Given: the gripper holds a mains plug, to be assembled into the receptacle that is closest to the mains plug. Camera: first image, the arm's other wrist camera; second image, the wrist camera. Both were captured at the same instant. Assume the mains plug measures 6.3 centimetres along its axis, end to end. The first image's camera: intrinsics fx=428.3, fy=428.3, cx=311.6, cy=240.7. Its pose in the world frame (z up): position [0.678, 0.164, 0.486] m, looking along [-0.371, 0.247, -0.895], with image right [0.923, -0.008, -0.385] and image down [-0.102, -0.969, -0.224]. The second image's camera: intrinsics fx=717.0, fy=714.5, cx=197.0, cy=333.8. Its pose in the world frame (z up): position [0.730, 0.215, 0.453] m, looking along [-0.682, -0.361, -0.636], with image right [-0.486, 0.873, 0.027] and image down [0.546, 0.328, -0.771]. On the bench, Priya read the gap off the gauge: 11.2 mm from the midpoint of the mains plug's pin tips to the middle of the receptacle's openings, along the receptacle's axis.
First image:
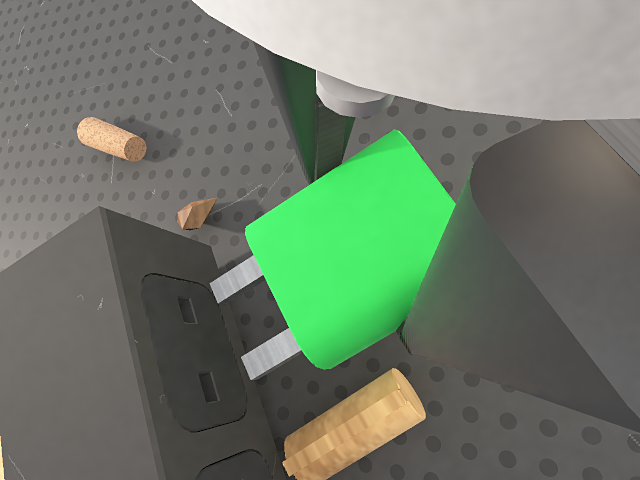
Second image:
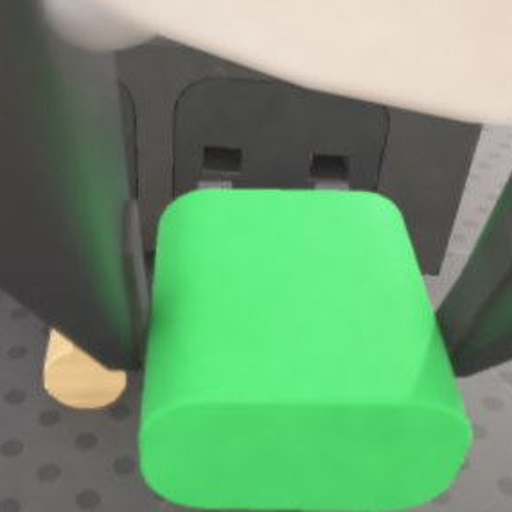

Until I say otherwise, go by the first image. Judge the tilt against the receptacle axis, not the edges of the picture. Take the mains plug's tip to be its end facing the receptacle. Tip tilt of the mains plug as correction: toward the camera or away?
As correction, the tip should be tilted 6.1° away from the camera.
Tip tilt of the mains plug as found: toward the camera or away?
As found, the tip is tilted 6.1° toward the camera.
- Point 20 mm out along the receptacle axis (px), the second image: (272, 213)
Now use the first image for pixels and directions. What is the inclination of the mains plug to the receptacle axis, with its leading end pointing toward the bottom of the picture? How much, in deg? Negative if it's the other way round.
4.0
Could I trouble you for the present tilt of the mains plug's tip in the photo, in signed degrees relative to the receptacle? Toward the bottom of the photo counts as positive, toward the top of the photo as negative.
+4.0°
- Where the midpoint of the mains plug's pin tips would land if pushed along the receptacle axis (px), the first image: (198, 348)
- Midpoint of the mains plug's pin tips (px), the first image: (231, 330)
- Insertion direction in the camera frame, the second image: [0.11, -0.63, 0.77]
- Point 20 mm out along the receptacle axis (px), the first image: (258, 315)
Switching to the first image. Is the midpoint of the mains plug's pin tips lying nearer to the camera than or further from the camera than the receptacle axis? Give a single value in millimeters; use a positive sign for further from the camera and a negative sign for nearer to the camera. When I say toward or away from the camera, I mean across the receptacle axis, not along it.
0
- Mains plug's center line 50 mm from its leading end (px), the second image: (293, 383)
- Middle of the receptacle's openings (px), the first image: (197, 347)
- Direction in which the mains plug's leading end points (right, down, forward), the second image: [0.01, -0.70, 0.72]
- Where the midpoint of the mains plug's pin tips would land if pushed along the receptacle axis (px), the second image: (273, 164)
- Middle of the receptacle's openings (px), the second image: (275, 164)
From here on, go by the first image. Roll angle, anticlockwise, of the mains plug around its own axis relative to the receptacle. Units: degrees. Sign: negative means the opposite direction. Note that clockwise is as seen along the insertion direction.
0.7
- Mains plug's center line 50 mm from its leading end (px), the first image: (394, 229)
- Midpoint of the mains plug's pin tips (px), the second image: (272, 190)
